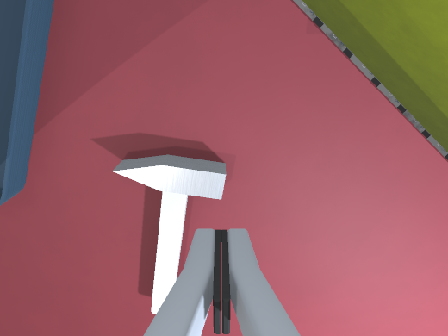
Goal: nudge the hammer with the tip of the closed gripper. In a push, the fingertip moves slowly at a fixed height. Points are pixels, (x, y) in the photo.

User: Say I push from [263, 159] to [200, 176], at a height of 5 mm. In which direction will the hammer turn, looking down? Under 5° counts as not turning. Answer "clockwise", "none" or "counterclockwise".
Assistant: none

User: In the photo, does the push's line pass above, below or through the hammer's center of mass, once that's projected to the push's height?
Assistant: Through it

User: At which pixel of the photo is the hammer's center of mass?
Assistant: [180, 183]

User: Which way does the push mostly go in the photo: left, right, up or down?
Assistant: left
